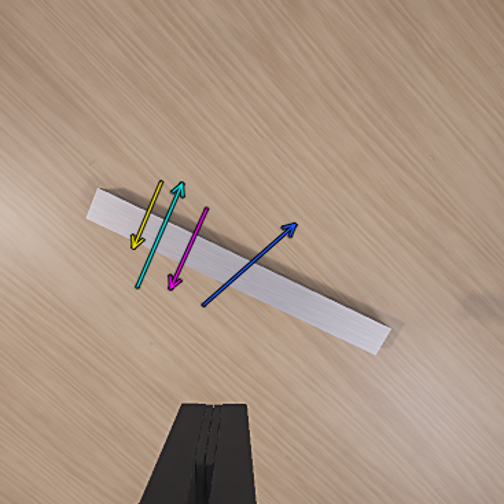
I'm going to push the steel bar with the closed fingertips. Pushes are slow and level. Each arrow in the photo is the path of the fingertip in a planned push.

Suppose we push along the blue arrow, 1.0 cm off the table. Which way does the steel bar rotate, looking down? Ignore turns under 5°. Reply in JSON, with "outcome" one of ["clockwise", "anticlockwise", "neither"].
{"outcome": "clockwise"}
